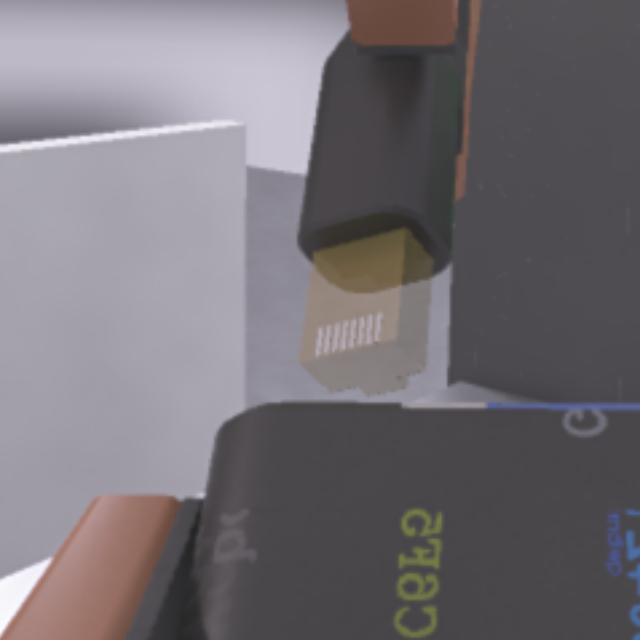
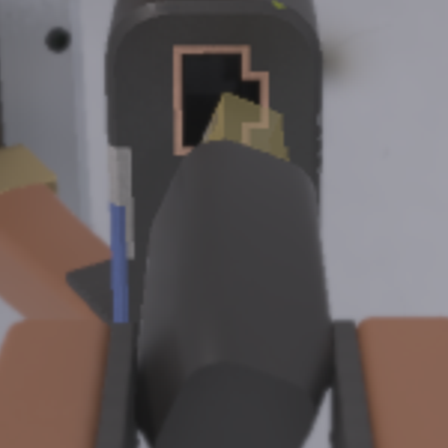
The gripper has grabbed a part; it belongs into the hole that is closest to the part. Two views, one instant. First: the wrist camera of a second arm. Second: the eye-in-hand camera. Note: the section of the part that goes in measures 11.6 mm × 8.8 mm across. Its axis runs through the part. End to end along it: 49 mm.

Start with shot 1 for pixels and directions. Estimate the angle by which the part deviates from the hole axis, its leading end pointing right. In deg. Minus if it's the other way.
0
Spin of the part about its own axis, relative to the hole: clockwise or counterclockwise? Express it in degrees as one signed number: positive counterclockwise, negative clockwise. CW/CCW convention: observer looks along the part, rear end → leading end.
-23
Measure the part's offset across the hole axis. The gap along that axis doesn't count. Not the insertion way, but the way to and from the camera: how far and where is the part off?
2 mm too far from the camera
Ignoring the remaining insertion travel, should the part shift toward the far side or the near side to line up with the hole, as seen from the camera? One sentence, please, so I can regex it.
It should shift toward the near side.
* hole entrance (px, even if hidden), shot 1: [349, 460]
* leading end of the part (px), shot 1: [362, 368]
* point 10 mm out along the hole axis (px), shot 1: [358, 372]
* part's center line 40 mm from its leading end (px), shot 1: [390, 94]
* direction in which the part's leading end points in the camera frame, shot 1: [-0.02, 0.77, -0.64]
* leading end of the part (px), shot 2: [231, 146]
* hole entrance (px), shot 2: [211, 100]
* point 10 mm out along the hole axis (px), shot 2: [210, 139]
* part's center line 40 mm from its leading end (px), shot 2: [233, 367]
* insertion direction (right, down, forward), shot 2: [-0.01, -0.32, 0.95]
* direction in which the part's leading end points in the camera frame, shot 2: [-0.01, -0.32, 0.95]
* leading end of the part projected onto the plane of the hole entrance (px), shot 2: [231, 100]
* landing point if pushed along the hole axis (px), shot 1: [351, 471]
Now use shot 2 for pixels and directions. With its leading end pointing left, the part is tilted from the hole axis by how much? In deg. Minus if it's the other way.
0
